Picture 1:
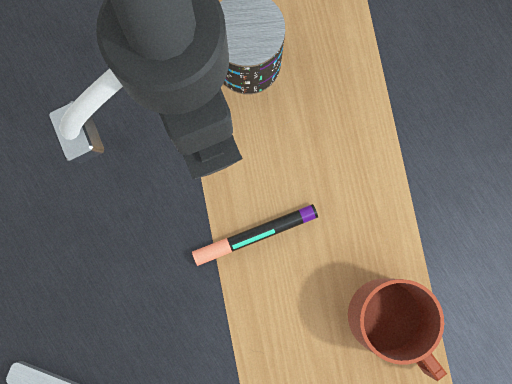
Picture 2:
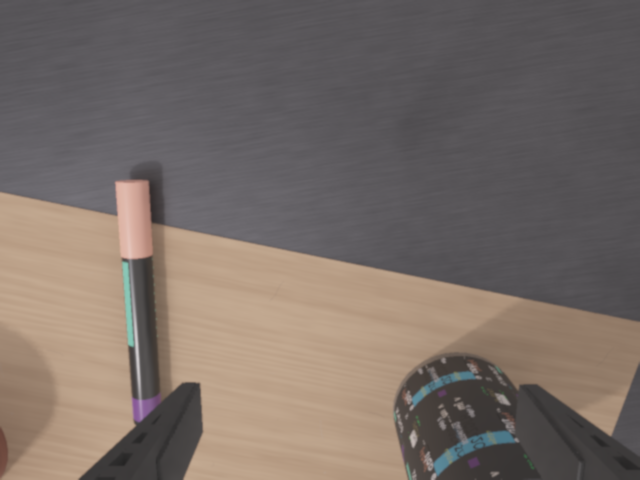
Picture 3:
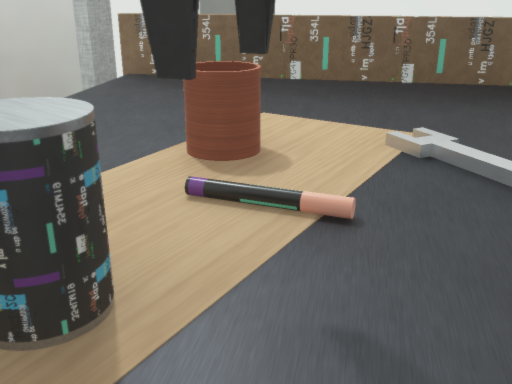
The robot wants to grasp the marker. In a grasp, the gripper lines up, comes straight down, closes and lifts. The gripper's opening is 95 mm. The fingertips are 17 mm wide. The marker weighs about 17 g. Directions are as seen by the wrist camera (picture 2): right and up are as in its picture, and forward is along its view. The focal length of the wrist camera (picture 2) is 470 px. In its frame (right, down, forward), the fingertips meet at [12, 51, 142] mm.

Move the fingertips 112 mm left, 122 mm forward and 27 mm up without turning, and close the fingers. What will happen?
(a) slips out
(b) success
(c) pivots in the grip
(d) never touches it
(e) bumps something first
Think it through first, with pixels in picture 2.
Open fingertips: [57, 281] and [225, 282]
Their height above the table: 4 mm
Way in: clear.
The fingers overlap it by 12 mm from their tips.
Width at the pads: 15 mm
Once gripped, the pads press on it head-on.
Weight: about 17 g
Center of mass: [140, 306], 13 mm horizontally from the middle of where it's gripped
The pads can hold that.
Answer: b

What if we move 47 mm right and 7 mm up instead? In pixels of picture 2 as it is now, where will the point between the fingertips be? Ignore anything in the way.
[515, 385]

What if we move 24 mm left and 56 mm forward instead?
[290, 360]

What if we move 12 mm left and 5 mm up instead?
[319, 391]

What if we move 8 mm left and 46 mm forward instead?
[329, 367]

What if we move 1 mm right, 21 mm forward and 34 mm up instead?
[356, 288]

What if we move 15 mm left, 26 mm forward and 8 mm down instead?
[309, 405]
